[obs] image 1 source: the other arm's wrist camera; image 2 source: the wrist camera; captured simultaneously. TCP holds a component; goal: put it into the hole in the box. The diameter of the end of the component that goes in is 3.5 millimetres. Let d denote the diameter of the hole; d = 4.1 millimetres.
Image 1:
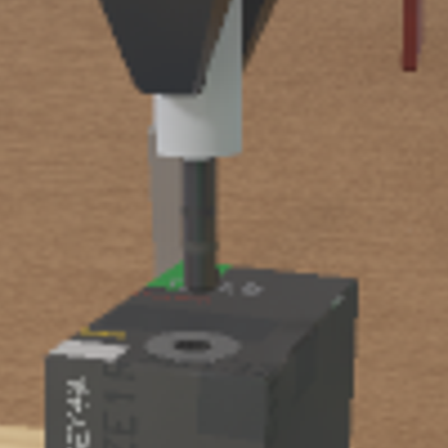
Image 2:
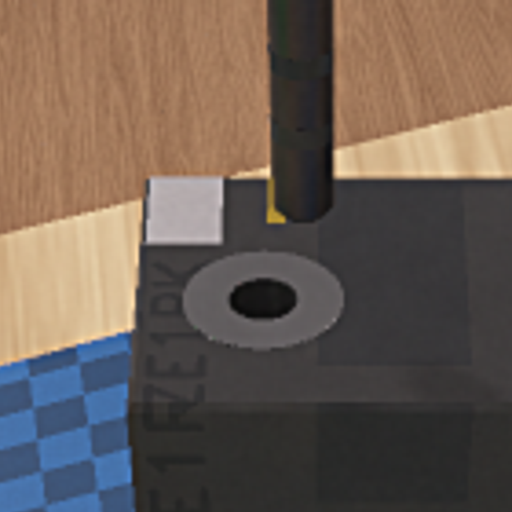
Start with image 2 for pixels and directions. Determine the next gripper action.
Move the component 2.4 mm left. Then slide it straight in.
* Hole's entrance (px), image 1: [192, 345]
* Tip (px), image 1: [200, 289]
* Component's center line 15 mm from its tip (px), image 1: [199, 140]
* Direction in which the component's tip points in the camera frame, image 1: [0.01, 0.94, 0.34]
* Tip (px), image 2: [303, 211]
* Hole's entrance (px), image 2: [263, 299]
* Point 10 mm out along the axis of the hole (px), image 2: [258, 121]
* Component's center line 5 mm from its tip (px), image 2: [302, 117]
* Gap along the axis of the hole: 5.1 mm
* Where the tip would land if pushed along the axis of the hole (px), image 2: [304, 299]
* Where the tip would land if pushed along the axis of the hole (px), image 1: [200, 339]
